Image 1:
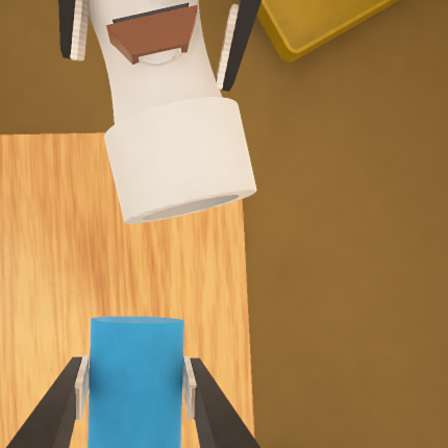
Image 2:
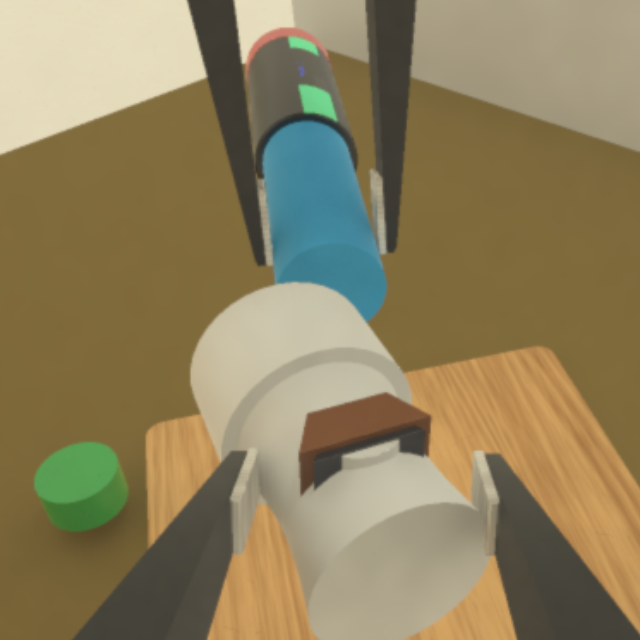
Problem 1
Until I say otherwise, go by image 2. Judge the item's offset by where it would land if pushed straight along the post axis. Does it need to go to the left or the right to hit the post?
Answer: right
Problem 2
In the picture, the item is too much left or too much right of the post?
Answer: Too much left
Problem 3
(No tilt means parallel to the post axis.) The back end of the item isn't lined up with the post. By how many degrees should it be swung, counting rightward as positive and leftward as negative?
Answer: -14.9°
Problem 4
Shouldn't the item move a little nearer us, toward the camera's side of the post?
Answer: No
